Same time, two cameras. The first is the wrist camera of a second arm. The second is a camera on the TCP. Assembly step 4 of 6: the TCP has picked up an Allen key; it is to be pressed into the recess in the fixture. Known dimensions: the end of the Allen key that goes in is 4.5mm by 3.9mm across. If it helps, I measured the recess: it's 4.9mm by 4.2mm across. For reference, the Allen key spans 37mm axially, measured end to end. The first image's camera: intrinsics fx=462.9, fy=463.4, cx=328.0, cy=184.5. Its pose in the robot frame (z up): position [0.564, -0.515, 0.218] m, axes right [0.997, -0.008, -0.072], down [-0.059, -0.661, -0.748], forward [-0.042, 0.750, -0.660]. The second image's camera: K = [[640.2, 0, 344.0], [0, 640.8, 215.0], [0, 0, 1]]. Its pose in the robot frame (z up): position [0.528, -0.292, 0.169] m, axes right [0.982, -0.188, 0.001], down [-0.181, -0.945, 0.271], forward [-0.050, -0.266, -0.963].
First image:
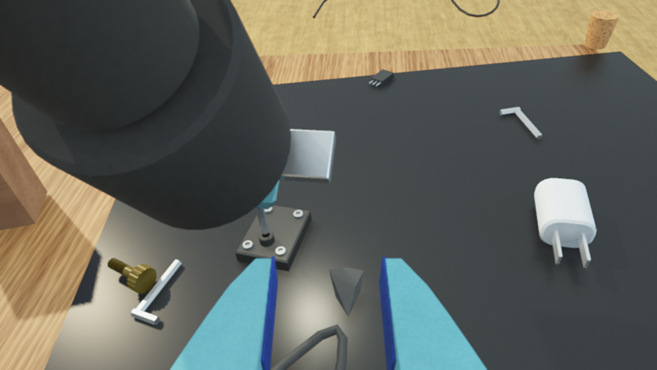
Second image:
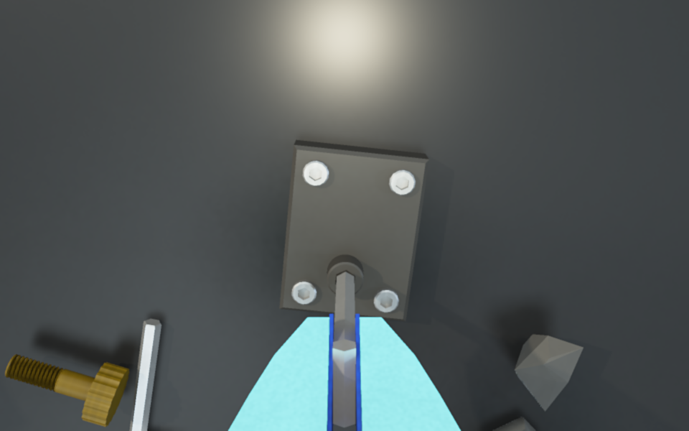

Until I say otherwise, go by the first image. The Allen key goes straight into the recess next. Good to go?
No. Turn the Allen key 6 degrees clockwise, as seen from its tail end. Then push it straight in.
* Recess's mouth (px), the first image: (265, 234)
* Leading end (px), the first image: (265, 231)
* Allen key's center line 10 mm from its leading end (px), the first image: (262, 218)
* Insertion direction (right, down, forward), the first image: [0.07, 0.75, 0.66]
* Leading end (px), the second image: (345, 280)
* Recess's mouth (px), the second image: (345, 280)
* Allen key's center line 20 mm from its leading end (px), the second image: (344, 319)
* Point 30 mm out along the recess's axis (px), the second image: (345, 341)
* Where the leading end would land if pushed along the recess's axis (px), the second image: (345, 278)
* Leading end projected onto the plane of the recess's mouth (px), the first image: (266, 233)
